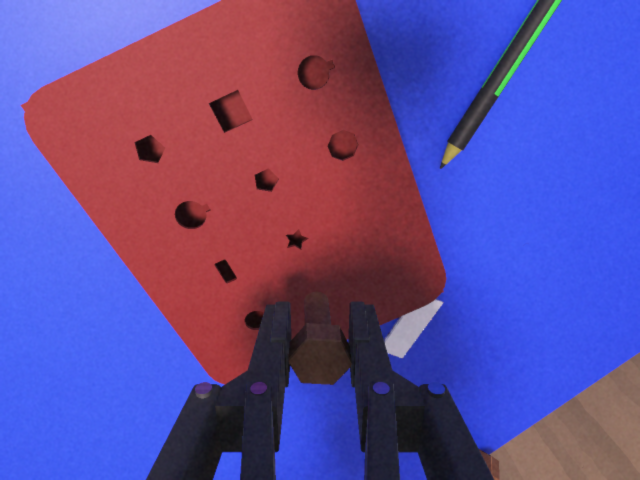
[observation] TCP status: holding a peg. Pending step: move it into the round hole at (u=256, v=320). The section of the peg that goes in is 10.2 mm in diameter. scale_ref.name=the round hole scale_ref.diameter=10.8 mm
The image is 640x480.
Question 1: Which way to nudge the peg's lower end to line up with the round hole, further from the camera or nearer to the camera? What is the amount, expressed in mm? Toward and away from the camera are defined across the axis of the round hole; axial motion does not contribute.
Further, 16.3 mm
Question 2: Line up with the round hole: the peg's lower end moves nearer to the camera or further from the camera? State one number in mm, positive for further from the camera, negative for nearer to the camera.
16.3
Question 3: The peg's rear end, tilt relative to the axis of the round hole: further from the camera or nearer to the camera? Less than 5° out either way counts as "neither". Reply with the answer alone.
neither
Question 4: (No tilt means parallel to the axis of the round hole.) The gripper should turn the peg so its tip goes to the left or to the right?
So the tip goes to the left.
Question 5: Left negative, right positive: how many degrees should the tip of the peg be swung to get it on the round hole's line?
-6°
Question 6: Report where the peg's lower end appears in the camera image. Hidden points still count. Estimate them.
(316, 301)
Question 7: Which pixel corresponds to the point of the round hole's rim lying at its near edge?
(254, 310)
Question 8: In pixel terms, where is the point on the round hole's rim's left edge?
(244, 322)
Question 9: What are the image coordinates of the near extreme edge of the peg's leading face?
(315, 292)
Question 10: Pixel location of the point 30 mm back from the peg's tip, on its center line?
(319, 348)
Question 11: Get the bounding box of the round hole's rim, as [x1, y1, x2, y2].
[244, 310, 268, 330]
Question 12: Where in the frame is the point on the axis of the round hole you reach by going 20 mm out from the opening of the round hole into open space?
(257, 349)
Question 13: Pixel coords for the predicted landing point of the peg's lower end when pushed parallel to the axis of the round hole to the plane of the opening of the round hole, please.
(311, 281)
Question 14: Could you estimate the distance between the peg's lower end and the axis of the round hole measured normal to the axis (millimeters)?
31.3 mm
